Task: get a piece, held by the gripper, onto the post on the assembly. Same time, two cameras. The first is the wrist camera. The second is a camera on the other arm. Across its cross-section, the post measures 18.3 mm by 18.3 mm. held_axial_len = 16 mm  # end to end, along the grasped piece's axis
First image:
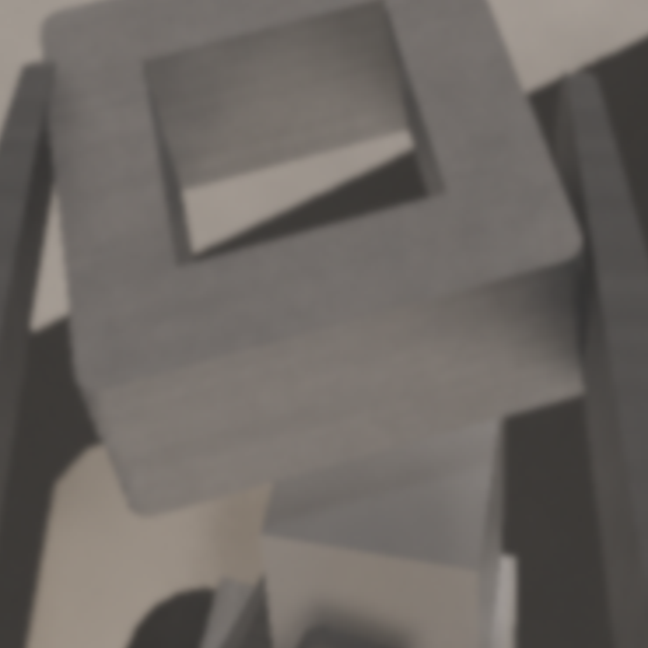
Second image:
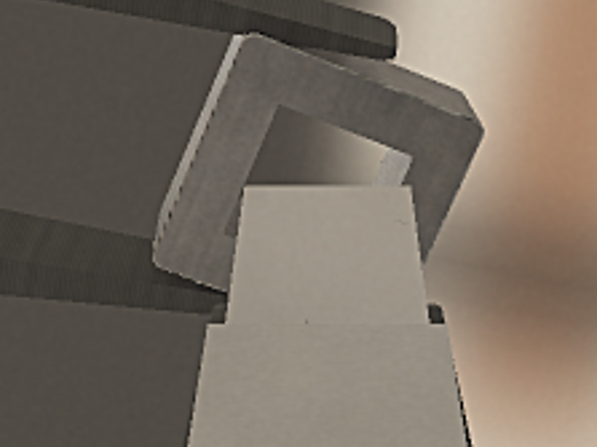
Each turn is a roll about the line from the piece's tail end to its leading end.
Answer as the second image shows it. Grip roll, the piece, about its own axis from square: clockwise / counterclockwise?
clockwise

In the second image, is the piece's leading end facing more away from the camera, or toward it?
toward
